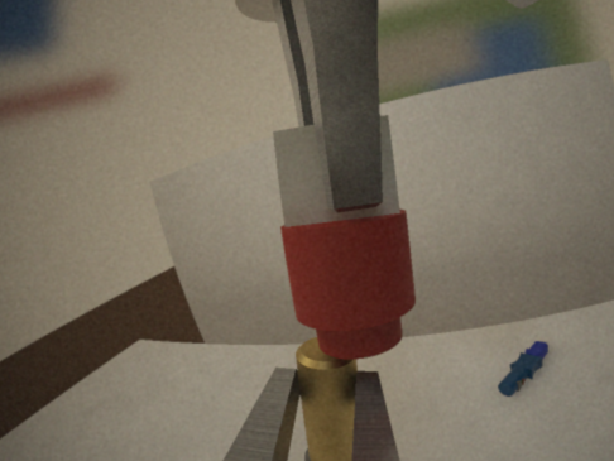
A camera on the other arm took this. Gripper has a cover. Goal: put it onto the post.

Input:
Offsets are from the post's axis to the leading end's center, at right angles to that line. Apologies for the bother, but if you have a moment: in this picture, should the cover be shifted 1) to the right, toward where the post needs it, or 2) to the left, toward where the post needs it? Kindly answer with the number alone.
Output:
2
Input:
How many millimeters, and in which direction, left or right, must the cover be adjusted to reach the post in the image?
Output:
12.3 mm, left
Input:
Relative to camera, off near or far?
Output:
Near
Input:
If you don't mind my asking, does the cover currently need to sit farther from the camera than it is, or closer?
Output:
farther
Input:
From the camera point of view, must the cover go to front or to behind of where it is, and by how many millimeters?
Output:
To behind, 4.0 mm
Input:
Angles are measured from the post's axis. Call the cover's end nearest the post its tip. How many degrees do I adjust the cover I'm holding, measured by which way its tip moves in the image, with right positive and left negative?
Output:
-7°
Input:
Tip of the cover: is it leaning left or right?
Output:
Right.
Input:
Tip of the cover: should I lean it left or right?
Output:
Left.
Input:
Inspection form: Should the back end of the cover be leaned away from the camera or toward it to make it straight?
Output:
The back end should be leaned 5° toward the camera.
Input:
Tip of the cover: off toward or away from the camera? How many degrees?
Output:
Toward, 5°
